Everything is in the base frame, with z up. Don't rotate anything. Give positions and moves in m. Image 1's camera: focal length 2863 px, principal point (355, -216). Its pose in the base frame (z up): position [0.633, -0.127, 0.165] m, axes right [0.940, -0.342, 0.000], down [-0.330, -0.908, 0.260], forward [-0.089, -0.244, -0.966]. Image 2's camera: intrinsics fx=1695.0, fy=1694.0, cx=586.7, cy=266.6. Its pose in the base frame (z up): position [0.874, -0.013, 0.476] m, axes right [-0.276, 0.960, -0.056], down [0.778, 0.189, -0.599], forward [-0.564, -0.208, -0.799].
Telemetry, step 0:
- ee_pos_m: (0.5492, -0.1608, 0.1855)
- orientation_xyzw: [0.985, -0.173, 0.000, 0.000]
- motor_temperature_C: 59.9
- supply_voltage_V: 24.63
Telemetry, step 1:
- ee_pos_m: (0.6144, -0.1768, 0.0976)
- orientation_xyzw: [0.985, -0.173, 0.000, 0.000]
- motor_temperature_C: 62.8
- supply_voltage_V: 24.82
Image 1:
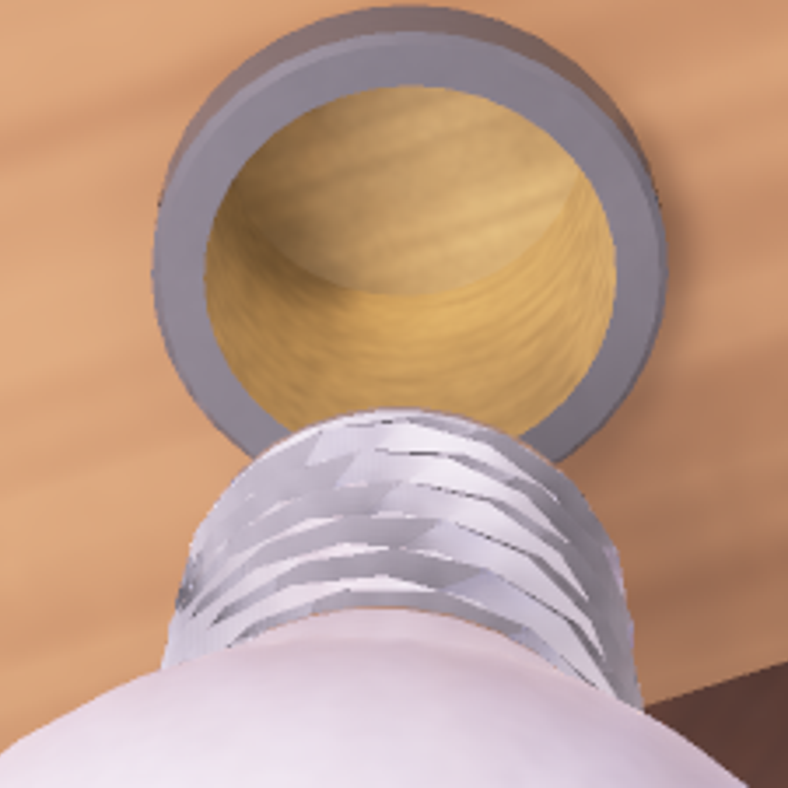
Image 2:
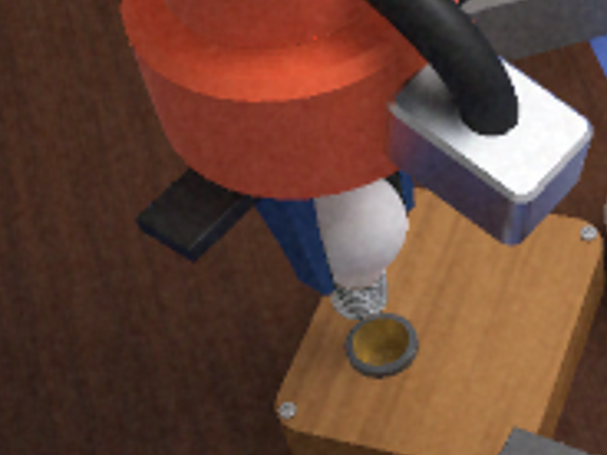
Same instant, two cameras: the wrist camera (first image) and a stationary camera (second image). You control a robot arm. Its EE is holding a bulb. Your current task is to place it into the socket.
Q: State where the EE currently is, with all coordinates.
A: (0.6144, -0.1768, 0.0976)
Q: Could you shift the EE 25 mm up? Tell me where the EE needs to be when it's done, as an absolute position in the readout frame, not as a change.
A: (0.6144, -0.1768, 0.1226)
